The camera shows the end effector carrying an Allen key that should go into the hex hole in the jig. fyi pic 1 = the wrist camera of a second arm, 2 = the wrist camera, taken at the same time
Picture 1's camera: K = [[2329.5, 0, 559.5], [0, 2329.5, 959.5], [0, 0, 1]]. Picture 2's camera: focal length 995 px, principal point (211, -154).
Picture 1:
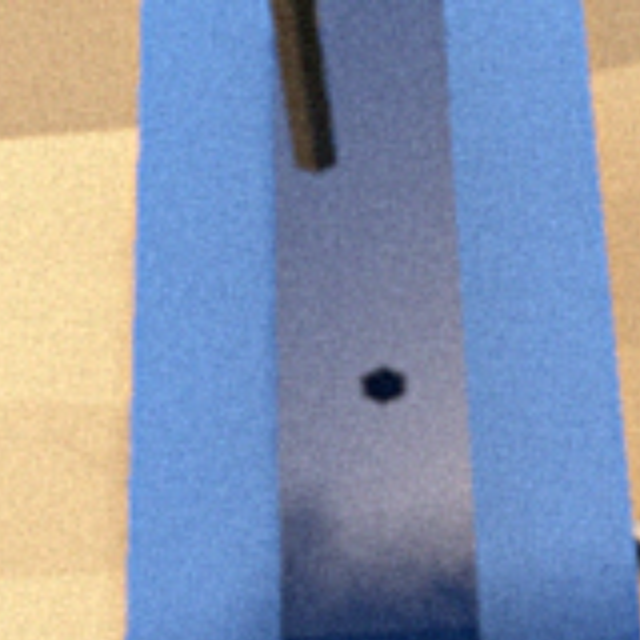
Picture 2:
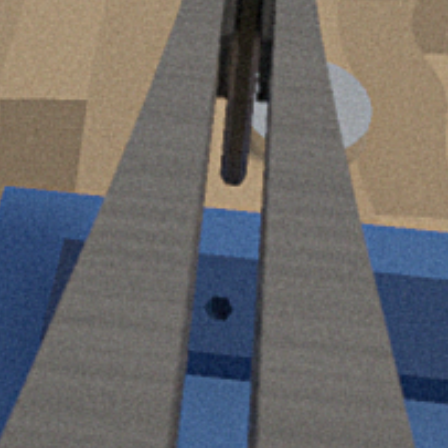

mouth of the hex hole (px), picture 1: (383, 385)
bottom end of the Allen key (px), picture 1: (316, 159)
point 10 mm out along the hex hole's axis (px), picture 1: (375, 306)
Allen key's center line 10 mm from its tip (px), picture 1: (301, 58)
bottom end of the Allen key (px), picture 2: (232, 177)
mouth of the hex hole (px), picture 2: (218, 308)
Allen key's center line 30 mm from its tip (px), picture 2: (248, 18)
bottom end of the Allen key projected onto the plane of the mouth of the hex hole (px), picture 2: (223, 288)
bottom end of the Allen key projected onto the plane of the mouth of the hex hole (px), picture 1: (344, 383)
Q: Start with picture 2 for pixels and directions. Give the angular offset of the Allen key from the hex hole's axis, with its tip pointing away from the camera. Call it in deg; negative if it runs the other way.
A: -1
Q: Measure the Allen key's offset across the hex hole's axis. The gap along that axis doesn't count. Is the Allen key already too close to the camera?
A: No
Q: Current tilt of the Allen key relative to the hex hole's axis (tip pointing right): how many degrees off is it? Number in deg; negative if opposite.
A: -1
